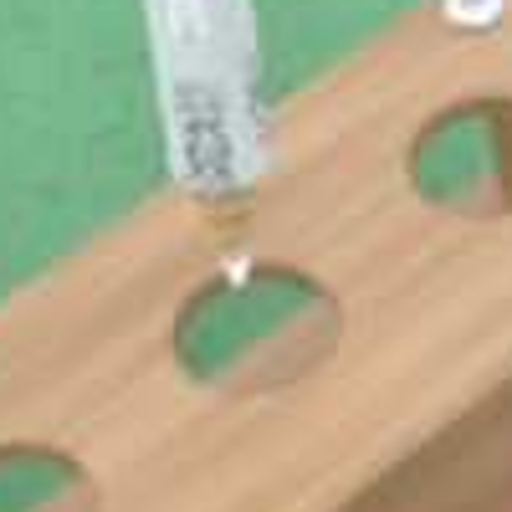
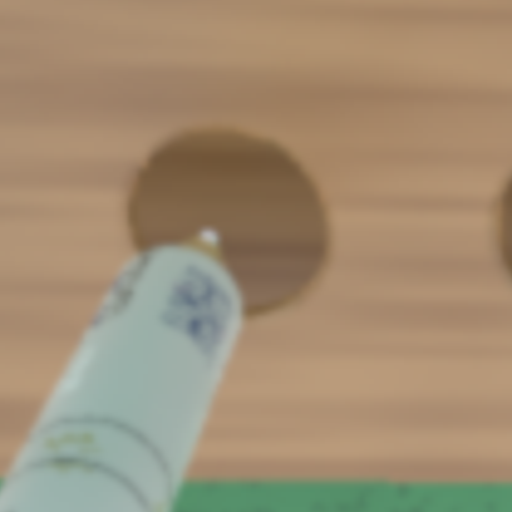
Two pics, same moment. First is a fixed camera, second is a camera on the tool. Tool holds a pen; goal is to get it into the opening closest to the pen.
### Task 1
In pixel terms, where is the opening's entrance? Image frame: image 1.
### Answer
[254, 325]
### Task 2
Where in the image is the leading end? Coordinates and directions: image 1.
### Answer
[238, 282]
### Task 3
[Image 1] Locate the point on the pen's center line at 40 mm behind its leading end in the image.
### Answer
[199, 12]
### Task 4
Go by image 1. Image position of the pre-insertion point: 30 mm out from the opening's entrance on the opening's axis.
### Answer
[210, 143]
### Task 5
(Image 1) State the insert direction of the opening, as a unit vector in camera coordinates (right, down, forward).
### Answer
[0.01, 0.65, 0.76]
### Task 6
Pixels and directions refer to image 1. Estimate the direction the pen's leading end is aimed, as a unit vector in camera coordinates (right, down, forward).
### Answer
[-0.03, 0.69, 0.72]
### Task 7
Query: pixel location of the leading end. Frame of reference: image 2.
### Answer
[209, 237]
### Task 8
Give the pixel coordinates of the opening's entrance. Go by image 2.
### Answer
[226, 227]
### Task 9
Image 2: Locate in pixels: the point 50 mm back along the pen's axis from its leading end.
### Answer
[111, 448]
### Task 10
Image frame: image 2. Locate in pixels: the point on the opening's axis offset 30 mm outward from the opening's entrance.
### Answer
[147, 341]
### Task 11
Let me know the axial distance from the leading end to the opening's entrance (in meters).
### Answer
0.0063 m
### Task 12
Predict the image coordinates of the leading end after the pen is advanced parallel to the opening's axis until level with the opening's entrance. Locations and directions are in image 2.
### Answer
[224, 216]
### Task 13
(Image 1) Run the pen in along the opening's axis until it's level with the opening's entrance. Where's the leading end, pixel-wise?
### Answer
[247, 320]
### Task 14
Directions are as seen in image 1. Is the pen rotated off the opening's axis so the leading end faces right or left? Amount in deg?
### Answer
Left, 4 degrees
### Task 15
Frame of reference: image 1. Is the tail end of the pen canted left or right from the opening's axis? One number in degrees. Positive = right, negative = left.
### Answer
4
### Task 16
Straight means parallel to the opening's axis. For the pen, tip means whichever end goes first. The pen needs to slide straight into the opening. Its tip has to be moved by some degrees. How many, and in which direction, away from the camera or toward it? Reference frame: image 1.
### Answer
3 degrees, away from the camera.
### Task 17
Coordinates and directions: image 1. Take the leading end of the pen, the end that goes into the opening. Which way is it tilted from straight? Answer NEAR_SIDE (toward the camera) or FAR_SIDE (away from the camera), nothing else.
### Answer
NEAR_SIDE
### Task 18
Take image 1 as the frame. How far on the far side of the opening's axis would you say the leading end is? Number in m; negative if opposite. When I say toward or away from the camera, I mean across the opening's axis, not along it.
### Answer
0.0009
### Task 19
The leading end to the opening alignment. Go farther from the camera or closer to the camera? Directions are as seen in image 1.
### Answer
Closer
